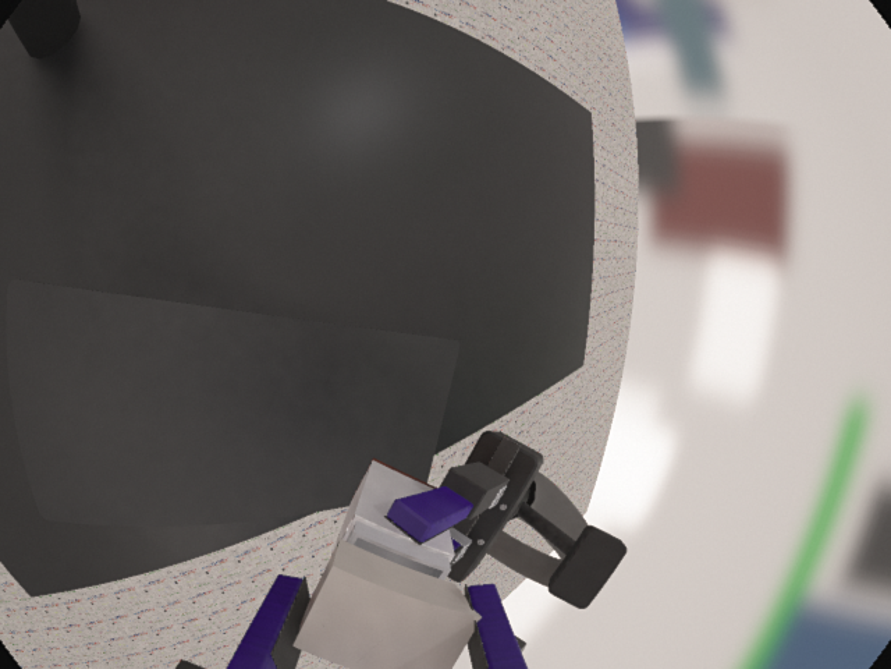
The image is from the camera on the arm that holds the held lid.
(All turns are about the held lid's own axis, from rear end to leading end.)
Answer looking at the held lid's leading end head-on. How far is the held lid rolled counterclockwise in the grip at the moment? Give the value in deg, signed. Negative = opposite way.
24.7

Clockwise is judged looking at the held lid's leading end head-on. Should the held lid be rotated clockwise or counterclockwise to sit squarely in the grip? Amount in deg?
24.7 degrees clockwise
